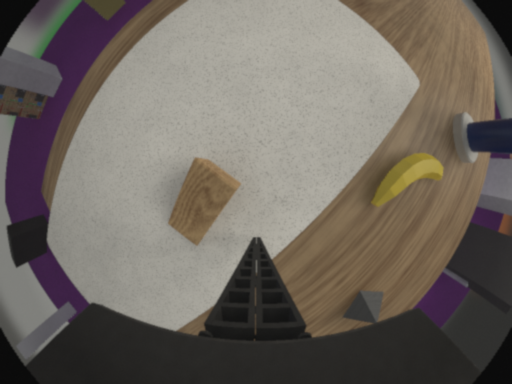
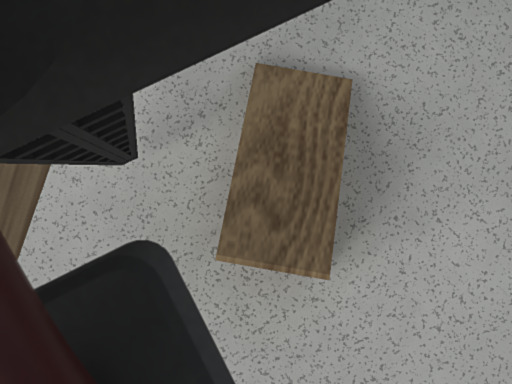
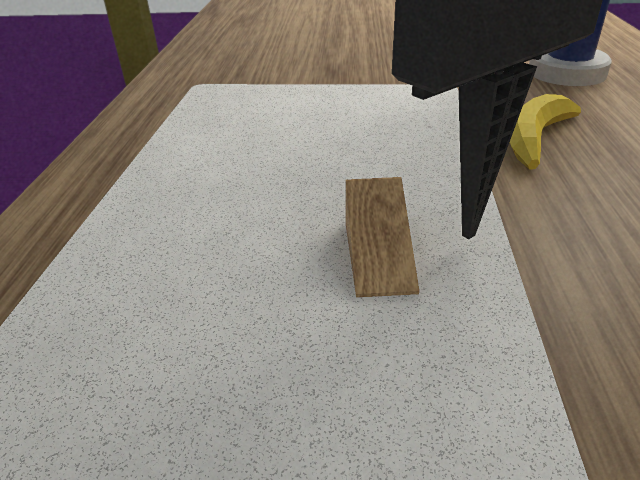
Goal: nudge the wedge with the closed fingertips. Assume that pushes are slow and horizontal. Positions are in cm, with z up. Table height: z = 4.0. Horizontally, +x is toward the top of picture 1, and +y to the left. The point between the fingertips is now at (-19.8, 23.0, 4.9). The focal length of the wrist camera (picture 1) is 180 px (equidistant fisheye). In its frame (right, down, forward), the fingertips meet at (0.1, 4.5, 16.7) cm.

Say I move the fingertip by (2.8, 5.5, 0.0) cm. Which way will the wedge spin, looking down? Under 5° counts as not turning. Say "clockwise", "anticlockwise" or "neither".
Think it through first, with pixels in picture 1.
The push goes from (256, 239) to (198, 210).
In picture 1, it goes mostly left.
The center of mass is at (204, 197).
The push's line passes below the center of mass.
Pushing left, below the center of mass, turns it clockwise.
Answer: clockwise
